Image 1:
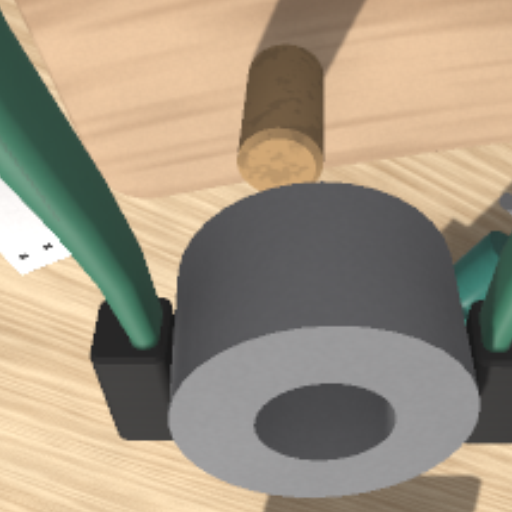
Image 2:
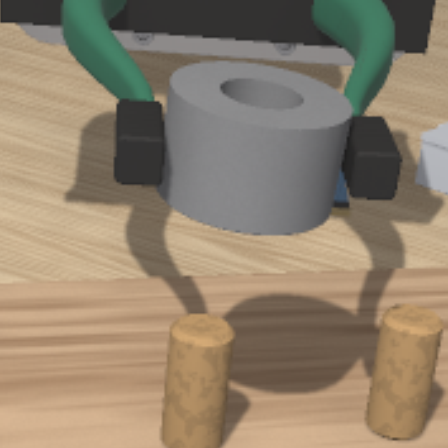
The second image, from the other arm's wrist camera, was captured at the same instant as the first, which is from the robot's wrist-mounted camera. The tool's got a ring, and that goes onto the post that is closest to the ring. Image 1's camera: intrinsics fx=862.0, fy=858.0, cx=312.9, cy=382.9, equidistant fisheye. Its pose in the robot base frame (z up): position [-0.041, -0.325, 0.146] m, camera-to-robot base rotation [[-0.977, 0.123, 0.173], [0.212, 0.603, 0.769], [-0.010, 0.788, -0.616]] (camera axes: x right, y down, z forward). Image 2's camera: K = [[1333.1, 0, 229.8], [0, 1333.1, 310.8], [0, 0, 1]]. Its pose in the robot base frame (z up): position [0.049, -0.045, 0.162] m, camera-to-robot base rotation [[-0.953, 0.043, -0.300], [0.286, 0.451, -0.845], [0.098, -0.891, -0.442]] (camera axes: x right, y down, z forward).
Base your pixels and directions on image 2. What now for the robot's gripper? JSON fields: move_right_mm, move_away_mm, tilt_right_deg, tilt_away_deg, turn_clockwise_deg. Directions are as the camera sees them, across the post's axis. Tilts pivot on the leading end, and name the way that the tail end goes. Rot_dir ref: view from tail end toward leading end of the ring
{"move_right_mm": -4.8, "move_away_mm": -3.0, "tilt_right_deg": -4, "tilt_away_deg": 2, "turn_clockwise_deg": 0}
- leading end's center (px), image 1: (315, 283)
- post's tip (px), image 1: (279, 167)
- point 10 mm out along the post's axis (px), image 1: (277, 213)
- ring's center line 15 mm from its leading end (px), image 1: (322, 388)
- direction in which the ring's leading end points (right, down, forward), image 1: [-0.05, -0.81, 0.58]
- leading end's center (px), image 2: (243, 196)
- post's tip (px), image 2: (202, 325)
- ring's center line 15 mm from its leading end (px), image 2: (257, 118)
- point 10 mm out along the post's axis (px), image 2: (207, 277)
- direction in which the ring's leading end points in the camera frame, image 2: [-0.16, 0.87, 0.47]
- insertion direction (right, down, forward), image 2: [-0.10, 0.89, 0.44]
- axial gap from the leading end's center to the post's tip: 25.2 mm
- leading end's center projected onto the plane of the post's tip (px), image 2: (229, 321)
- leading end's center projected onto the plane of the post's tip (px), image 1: (317, 153)
